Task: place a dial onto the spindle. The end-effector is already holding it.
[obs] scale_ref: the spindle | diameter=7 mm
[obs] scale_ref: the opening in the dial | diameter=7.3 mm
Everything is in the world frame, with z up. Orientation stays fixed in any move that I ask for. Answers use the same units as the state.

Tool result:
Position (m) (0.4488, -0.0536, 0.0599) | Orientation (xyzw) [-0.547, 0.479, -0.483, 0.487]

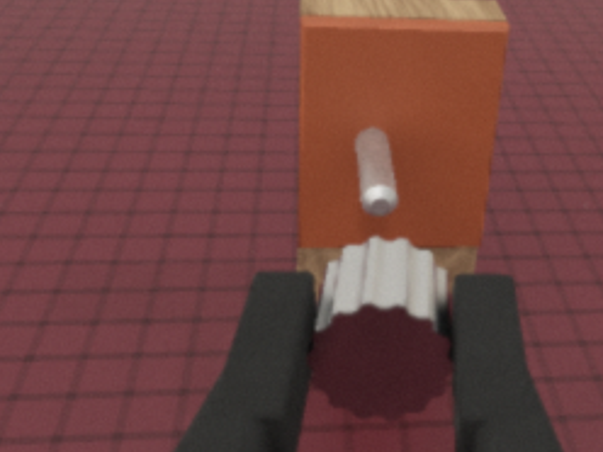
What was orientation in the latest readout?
[-0.547, 0.479, -0.483, 0.487]
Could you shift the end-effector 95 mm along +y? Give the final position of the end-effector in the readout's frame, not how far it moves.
(0.4488, 0.0414, 0.0599)
